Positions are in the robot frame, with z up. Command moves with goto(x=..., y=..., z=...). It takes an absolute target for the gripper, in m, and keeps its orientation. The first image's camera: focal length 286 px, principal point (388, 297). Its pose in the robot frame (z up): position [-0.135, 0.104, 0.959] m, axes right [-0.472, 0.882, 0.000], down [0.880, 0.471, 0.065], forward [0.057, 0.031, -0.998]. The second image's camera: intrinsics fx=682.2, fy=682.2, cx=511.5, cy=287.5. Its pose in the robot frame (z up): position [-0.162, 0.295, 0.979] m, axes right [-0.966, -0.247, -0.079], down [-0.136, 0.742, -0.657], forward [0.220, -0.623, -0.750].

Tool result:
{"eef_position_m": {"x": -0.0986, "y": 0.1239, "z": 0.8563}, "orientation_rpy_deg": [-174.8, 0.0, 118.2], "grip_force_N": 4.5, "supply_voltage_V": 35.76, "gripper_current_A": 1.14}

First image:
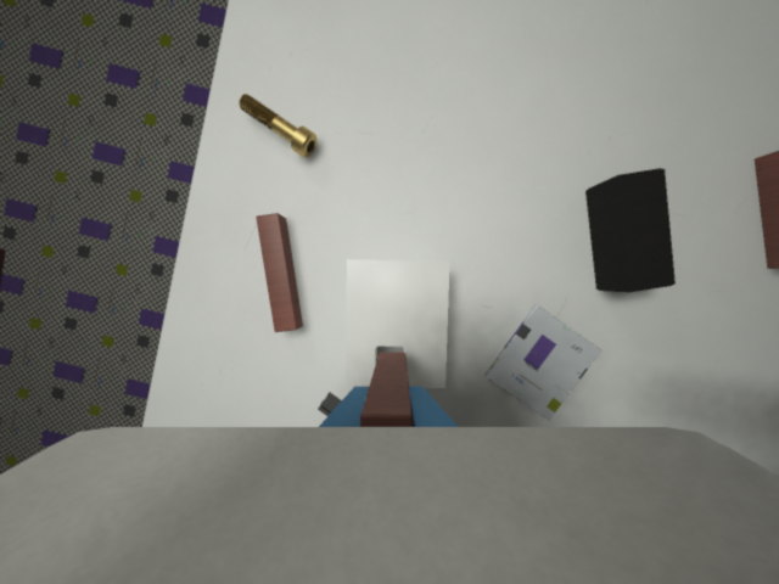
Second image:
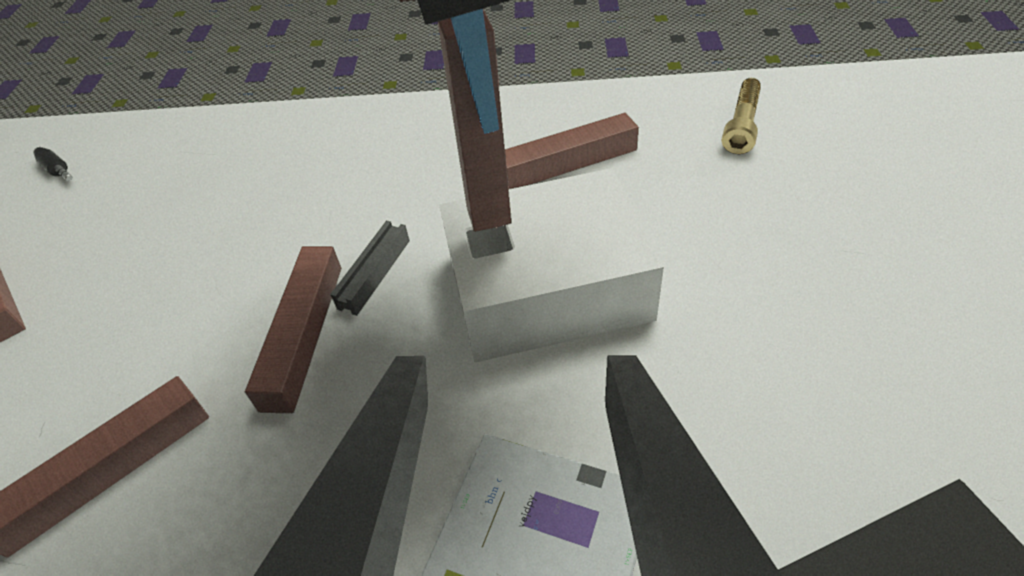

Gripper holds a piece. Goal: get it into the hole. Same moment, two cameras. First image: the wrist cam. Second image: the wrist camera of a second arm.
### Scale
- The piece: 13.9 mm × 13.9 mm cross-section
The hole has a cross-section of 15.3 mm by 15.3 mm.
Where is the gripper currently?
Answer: {"x": -0.0986, "y": 0.1239, "z": 0.8563}

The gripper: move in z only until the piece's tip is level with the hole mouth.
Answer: goto(x=-0.0986, y=0.1239, z=0.8444)

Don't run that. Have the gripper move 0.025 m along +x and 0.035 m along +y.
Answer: goto(x=-0.0736, y=0.1589, z=0.8563)
